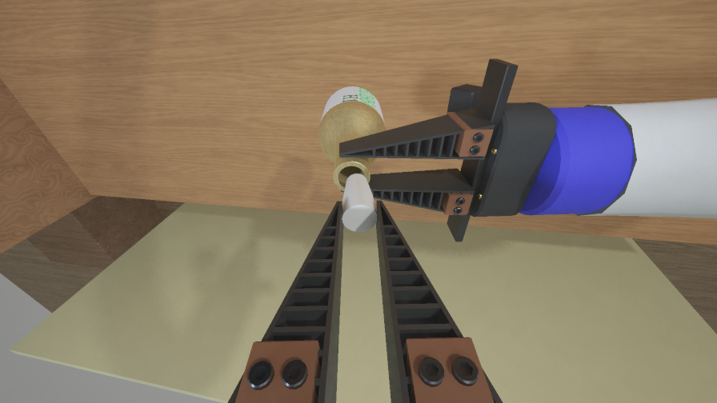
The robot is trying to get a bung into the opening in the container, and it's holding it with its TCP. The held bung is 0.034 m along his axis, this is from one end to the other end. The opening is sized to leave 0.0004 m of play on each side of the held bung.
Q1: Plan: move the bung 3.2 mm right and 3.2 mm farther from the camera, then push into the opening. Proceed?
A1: Not yet. That move goes the wrong way. Tilt the bung's rear end 2.4 deg left, pivoting on its tip. Shift the bung 3.2 mm left and 3.2 mm farther from the camera. Then slide it straight in.
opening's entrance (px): (351, 178)
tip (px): (356, 182)
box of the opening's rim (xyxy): [338, 166, 365, 189]
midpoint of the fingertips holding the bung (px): (359, 213)
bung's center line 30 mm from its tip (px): (359, 213)
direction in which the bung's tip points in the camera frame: [-0.05, -0.59, 0.81]
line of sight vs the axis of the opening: 31.2 deg
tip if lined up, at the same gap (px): (351, 187)
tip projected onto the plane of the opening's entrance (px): (356, 173)
